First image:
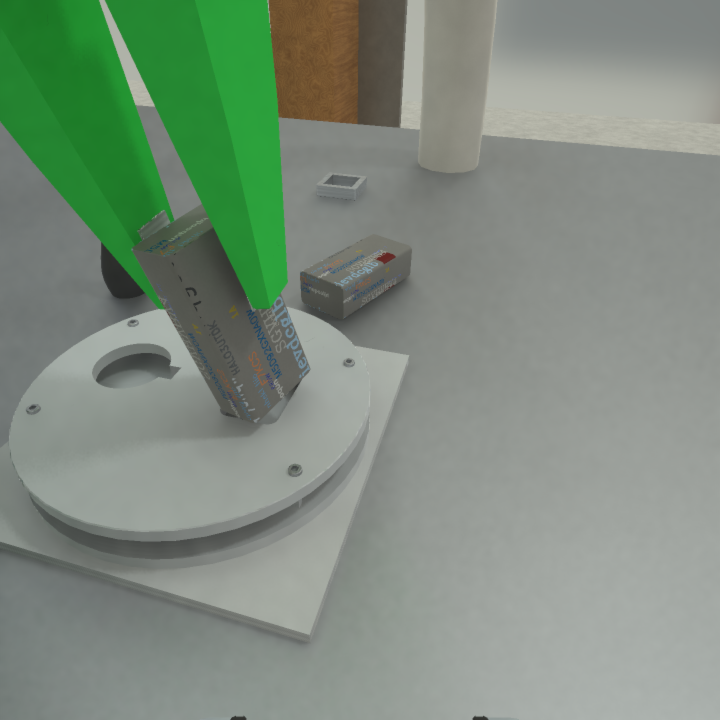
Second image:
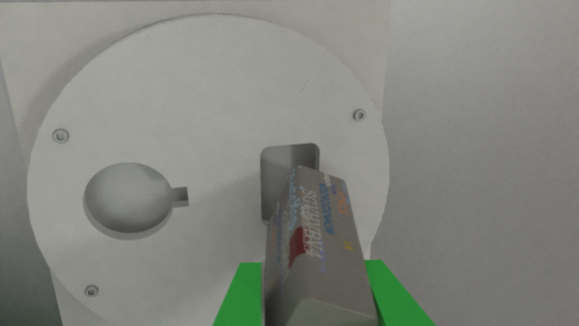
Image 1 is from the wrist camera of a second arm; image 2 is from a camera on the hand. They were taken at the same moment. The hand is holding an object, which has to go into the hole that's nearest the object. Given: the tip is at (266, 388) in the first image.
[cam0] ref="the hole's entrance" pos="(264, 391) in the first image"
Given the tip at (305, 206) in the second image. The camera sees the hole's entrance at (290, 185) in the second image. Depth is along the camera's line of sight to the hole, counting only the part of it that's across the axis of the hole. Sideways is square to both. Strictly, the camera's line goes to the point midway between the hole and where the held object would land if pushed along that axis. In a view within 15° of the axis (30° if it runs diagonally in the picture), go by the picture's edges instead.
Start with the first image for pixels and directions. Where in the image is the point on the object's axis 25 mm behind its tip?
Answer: (243, 340)
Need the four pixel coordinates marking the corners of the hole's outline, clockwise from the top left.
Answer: (255, 361), (307, 371), (274, 426), (216, 413)
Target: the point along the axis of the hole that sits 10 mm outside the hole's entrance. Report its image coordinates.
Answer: (261, 373)
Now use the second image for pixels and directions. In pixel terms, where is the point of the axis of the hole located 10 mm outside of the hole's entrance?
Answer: (296, 196)
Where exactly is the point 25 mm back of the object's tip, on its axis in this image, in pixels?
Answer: (308, 243)
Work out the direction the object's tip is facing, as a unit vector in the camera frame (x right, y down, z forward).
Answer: [-0.01, -0.47, 0.88]
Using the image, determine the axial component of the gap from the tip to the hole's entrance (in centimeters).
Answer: 0.78
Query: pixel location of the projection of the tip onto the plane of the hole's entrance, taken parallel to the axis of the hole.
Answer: (300, 198)
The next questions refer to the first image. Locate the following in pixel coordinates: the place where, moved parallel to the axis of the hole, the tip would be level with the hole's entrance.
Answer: (268, 402)
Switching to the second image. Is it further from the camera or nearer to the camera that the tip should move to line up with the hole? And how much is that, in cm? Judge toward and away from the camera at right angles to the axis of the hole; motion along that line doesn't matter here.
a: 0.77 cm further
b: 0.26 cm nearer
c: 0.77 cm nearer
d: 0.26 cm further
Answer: c
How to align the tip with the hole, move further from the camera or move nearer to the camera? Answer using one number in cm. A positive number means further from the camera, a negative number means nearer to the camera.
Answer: -0.77
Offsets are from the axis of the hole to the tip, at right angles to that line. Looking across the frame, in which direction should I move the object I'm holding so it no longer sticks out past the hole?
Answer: To the left.
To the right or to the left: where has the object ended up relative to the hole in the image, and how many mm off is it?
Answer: To the right, 1.1 mm
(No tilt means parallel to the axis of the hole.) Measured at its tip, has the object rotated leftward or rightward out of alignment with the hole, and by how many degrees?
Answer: Rightward, 15°
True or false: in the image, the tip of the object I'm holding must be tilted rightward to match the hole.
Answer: False
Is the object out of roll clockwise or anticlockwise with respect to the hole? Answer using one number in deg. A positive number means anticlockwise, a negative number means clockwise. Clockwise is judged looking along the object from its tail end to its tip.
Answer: -21
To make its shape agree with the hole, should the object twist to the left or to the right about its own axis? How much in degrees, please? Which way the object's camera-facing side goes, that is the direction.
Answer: 21° left
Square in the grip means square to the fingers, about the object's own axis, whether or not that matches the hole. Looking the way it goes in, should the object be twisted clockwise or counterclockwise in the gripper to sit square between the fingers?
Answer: It should be twisted counterclockwise in the gripper.
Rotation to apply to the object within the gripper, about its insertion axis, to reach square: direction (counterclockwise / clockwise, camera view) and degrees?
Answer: counterclockwise, 21°
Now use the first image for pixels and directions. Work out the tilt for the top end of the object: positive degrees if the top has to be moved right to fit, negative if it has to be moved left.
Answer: +15°
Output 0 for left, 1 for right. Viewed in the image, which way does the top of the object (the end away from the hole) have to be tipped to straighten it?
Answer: 1
